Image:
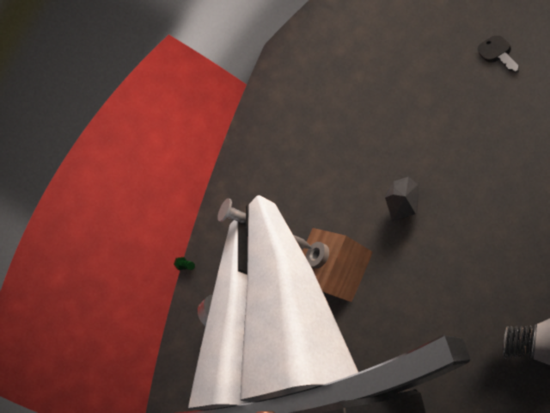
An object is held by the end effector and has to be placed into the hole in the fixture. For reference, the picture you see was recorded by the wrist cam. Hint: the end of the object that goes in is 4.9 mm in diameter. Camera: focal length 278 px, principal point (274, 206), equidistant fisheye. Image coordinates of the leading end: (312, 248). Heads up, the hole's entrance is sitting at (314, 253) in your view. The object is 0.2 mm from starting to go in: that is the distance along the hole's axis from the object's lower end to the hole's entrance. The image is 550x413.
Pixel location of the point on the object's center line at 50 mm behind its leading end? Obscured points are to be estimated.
(230, 212)
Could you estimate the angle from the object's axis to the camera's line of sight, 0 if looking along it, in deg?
51°
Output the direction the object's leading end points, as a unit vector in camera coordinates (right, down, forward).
[0.79, 0.39, 0.47]
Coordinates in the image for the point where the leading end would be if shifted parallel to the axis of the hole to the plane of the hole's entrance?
(312, 248)
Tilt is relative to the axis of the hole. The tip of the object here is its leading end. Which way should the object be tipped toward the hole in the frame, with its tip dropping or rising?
dropping
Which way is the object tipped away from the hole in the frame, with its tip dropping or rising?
rising
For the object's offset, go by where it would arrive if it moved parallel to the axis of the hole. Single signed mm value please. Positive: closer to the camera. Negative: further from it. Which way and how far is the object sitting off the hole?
-4.1
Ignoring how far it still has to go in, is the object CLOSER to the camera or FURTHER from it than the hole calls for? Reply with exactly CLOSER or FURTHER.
FURTHER
